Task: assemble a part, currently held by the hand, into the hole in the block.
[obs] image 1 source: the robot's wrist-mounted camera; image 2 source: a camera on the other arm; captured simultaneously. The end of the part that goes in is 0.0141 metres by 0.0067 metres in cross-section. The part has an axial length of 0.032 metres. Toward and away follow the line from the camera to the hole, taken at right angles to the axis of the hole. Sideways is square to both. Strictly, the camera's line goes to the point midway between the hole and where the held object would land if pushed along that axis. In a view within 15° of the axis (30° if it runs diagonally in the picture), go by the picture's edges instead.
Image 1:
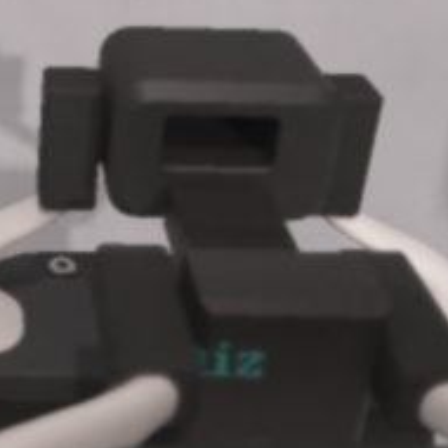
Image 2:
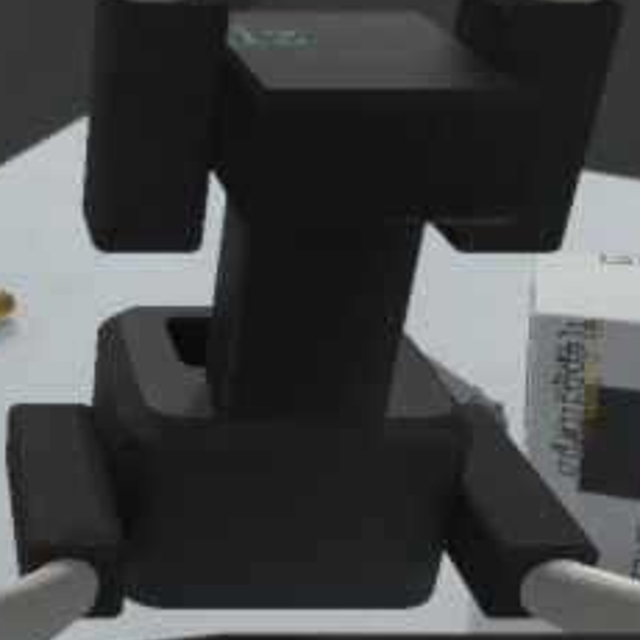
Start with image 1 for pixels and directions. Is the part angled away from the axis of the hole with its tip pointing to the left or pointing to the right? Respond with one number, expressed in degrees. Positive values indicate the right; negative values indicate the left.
0

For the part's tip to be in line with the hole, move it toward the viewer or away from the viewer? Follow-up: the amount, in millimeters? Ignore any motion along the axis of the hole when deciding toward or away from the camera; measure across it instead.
toward, 9 mm

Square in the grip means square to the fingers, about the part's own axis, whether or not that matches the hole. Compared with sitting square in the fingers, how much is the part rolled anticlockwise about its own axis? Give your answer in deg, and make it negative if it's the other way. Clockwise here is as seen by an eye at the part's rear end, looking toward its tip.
0

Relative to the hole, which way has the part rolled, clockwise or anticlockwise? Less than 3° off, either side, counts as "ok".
ok

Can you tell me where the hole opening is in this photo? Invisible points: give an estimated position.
[219, 143]

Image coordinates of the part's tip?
[215, 206]

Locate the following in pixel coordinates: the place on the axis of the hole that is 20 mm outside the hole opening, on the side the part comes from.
[261, 234]

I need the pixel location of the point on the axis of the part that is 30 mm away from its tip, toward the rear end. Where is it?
[279, 368]

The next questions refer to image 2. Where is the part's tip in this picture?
[291, 398]

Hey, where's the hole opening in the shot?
[253, 340]

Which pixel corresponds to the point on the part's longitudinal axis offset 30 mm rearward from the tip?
[345, 72]

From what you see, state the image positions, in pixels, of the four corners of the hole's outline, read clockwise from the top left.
[164, 317], [319, 317], [349, 365], [182, 365]

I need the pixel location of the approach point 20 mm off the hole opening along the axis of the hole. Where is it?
[281, 148]

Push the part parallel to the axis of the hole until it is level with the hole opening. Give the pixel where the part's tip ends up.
[290, 403]

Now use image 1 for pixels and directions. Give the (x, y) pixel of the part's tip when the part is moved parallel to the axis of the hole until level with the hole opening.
[214, 204]

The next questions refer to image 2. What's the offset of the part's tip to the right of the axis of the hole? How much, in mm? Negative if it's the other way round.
4

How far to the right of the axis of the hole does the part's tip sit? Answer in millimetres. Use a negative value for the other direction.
4
